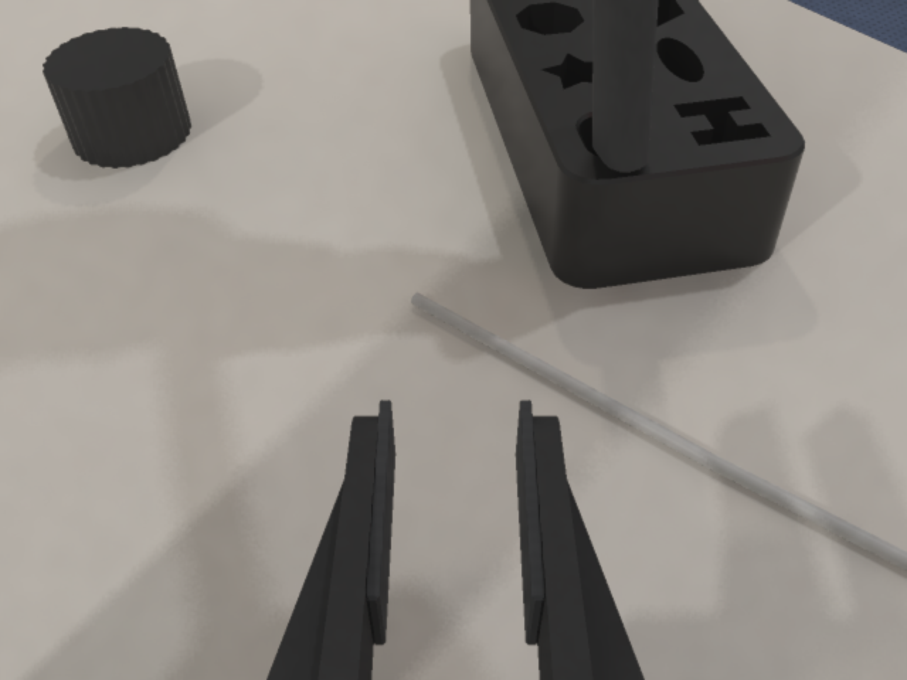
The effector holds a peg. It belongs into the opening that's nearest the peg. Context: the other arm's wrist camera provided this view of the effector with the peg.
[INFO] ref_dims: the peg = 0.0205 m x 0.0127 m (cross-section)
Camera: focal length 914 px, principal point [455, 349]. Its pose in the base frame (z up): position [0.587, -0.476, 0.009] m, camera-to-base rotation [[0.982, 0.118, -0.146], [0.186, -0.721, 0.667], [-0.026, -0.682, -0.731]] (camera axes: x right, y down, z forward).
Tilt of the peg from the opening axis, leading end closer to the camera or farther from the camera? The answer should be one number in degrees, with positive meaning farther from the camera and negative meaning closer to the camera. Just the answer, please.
-1
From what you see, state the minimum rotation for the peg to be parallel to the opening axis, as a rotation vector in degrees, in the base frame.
[1, 4, 0]
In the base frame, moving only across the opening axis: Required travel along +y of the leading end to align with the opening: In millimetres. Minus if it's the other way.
10.4
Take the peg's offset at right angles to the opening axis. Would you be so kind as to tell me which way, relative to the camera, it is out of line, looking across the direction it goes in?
Toward the camera
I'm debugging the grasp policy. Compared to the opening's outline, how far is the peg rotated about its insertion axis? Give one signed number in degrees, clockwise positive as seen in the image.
-6°
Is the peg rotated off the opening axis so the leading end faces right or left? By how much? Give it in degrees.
4° right
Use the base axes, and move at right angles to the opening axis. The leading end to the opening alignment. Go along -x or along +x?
-x
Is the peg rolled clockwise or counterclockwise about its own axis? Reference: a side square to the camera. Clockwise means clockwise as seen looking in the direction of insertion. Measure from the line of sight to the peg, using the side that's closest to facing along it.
counterclockwise
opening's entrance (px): [609, 134]
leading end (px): [620, 153]
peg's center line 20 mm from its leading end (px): [622, 90]
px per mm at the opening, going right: 3.5
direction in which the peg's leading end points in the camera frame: [0.10, 0.70, 0.71]
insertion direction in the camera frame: [0.03, 0.68, 0.73]
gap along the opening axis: 0.7 mm
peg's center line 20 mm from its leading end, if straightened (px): [628, 90]
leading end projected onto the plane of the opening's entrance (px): [619, 156]
